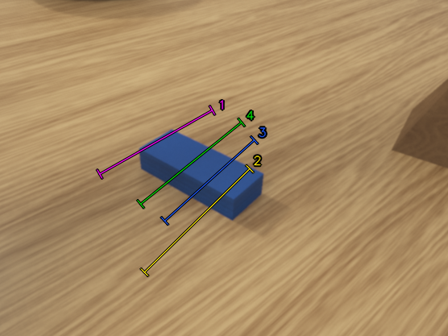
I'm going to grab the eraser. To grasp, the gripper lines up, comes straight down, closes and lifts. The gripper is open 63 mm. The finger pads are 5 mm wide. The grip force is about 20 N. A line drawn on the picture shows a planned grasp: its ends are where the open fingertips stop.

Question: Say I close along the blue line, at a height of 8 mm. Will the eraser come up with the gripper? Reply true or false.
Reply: true
